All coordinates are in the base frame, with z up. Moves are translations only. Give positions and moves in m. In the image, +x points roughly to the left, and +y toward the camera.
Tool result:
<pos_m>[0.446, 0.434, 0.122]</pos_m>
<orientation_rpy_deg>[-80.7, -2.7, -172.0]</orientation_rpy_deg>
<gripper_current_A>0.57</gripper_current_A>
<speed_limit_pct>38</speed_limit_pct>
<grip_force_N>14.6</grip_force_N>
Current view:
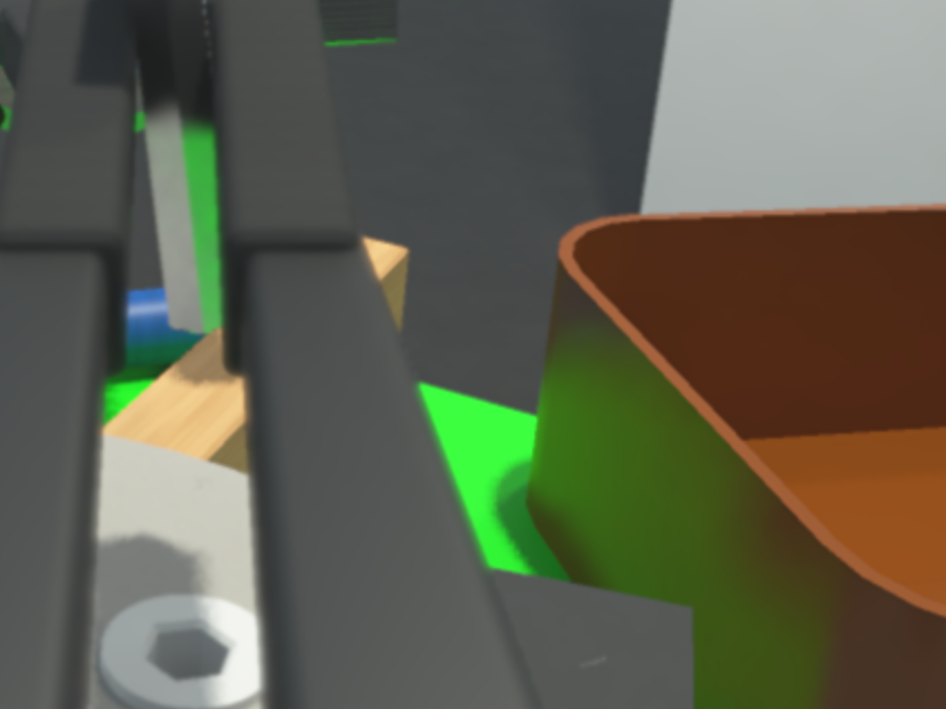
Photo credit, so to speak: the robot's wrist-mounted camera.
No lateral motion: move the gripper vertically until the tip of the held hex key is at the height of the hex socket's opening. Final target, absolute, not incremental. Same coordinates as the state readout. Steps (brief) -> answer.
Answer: Now at [0.446, 0.434, 0.122]
Move by [0.000, 0.000, -0.020]
x: 0.446 + 0.000 = 0.446
y: 0.434 + 0.000 = 0.434
z: 0.122 - 0.020 = 0.102
Answer: [0.446, 0.434, 0.102]
